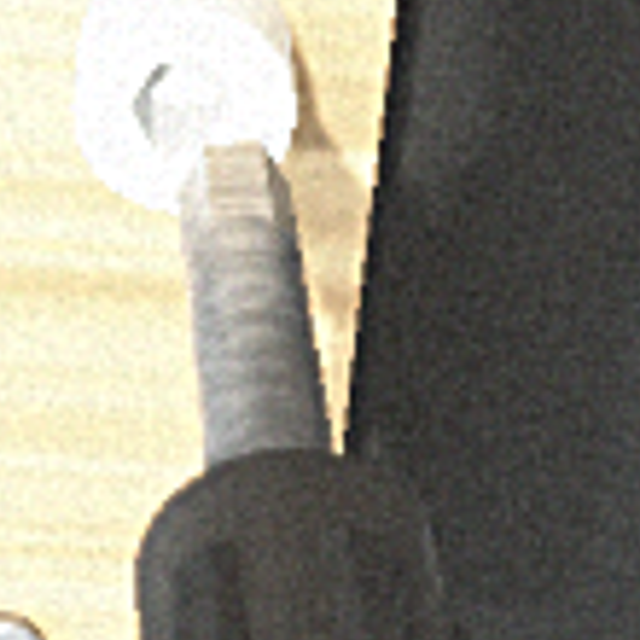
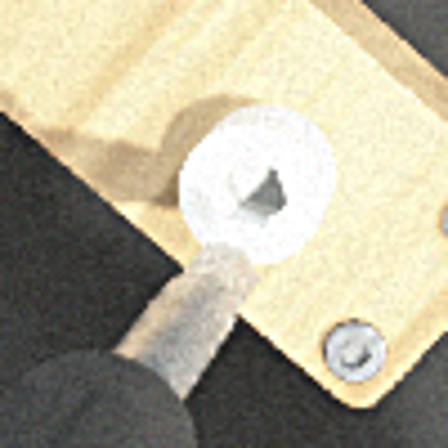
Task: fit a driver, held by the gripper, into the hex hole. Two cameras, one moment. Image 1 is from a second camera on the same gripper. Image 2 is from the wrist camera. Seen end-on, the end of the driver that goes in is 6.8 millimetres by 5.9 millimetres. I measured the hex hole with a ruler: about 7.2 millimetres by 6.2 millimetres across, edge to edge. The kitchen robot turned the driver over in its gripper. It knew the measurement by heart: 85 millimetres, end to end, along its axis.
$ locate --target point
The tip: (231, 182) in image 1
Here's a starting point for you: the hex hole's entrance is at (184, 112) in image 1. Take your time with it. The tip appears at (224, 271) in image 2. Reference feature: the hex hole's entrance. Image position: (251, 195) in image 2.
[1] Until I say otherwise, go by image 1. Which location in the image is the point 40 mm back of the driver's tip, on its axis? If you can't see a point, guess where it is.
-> (286, 588)
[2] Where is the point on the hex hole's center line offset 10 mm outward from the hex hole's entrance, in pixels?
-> (182, 185)
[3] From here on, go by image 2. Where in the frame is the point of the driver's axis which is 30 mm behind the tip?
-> (132, 397)
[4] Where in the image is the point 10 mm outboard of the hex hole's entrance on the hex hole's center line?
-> (233, 223)
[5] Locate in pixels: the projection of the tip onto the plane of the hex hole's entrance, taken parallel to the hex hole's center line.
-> (249, 230)
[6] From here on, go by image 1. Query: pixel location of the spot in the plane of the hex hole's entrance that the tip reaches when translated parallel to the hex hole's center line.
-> (231, 83)
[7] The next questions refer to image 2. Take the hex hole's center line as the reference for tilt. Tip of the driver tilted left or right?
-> Right
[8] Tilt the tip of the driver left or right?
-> Left
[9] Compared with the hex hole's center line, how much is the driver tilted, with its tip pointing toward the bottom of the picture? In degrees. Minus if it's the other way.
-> -2
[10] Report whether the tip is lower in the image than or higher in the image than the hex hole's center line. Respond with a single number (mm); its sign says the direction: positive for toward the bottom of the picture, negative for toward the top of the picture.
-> 3.5
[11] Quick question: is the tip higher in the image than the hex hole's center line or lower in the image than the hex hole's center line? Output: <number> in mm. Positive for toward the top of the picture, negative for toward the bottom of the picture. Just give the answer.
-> -3.5
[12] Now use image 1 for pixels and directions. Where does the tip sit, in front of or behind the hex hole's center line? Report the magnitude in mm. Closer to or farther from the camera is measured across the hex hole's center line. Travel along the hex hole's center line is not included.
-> in front, 2.0 mm
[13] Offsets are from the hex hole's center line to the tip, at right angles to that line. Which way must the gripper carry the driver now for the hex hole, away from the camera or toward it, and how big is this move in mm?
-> Away from the camera, 2.0 mm.
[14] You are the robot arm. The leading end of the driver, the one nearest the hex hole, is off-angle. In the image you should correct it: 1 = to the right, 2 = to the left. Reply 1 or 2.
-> 1
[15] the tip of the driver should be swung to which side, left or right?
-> right
